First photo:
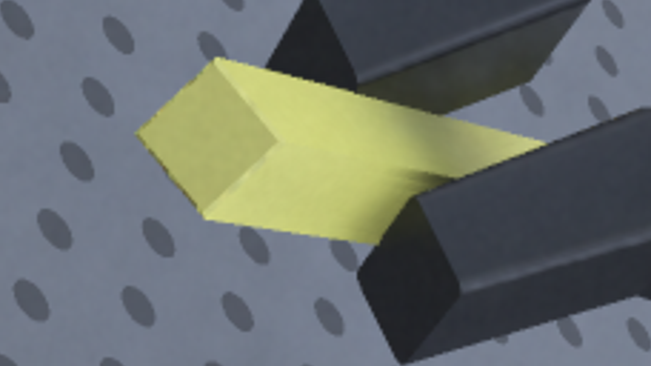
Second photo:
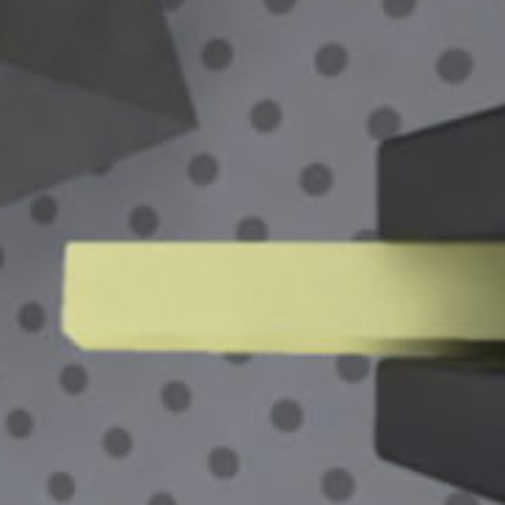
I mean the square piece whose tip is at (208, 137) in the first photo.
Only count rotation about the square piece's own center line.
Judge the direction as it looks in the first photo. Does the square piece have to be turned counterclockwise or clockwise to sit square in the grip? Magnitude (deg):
13° clockwise
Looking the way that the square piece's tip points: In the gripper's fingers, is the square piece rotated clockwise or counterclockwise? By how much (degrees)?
13° clockwise
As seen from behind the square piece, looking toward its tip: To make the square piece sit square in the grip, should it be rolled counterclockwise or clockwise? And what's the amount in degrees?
13° counterclockwise
